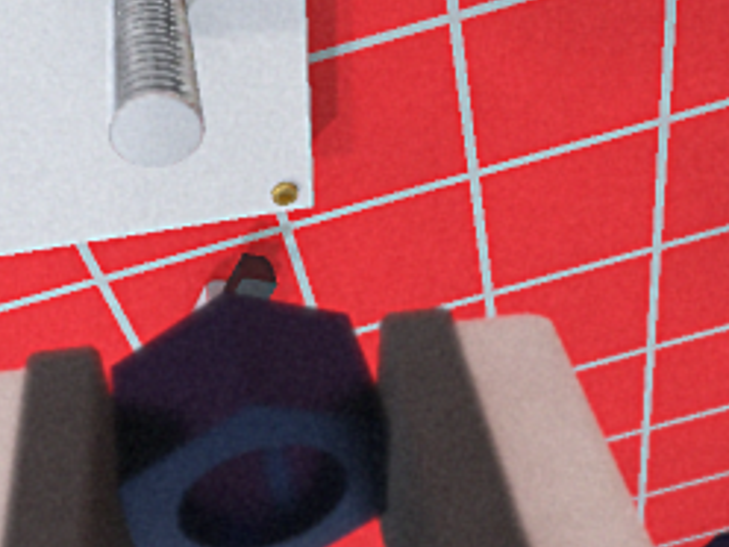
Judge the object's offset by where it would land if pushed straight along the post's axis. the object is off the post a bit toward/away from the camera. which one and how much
toward, 2.8 mm
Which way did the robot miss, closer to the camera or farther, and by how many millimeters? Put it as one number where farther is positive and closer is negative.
-2.8 mm
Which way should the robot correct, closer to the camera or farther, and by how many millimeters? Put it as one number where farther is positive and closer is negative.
+2.8 mm
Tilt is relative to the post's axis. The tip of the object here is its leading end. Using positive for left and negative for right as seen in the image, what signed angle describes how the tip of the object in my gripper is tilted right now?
4°
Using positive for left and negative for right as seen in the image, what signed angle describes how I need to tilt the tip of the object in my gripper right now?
-4°
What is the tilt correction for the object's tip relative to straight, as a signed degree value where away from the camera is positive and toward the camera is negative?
-3°
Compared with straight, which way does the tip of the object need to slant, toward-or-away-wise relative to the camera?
Toward the camera
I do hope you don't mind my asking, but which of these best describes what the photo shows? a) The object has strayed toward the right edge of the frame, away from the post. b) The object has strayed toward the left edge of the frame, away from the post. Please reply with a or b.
a
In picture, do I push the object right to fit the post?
No
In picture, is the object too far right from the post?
Yes
